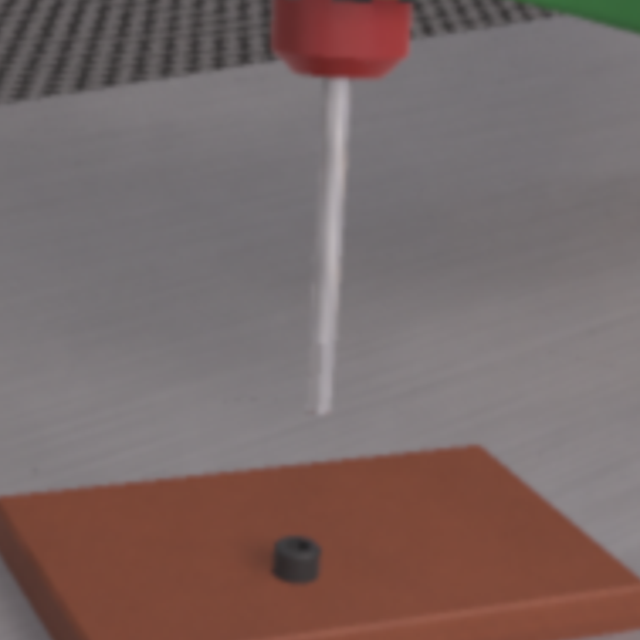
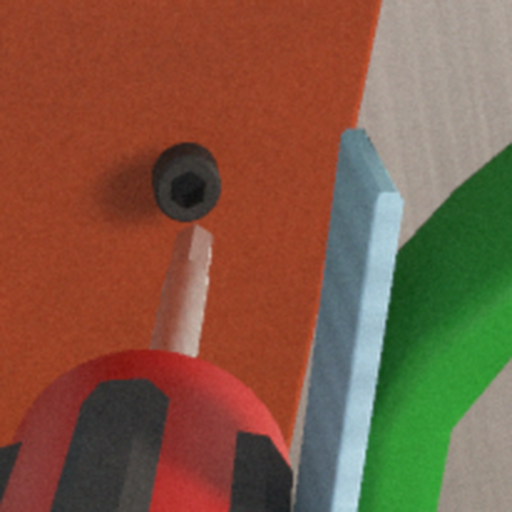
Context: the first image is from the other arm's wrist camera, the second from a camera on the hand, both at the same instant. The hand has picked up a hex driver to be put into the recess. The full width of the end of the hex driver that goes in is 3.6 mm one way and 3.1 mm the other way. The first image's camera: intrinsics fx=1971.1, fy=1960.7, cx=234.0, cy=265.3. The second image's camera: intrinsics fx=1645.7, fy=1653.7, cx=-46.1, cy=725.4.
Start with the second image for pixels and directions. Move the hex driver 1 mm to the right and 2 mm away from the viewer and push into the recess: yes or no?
No. Tilt the hex driver's back end 7.1° to the right and 4.4° away from the viewer, pivoting on its tip. Twist it 4.3° clockwise, as seen from its back end. Then make that move, and slide it straight in.
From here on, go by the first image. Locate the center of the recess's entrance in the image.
(297, 545)
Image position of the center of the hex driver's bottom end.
(318, 412)
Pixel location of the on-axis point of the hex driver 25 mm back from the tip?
(329, 230)
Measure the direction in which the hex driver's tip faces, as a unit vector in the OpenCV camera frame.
[-0.05, 0.98, 0.19]
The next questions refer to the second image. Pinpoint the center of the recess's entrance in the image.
(188, 190)
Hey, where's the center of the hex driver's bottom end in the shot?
(194, 243)
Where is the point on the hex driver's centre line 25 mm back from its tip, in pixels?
(173, 348)
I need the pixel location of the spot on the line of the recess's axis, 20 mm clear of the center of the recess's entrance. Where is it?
(205, 266)
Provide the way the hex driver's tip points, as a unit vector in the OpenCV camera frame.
[0.18, -0.55, 0.81]
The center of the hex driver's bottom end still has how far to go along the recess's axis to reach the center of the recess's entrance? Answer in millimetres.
19 mm
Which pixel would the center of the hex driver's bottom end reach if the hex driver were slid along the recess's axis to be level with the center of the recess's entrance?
(178, 172)
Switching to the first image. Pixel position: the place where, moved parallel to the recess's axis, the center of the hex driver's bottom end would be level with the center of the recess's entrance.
(305, 539)
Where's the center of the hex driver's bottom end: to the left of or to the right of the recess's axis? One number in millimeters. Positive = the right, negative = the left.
1
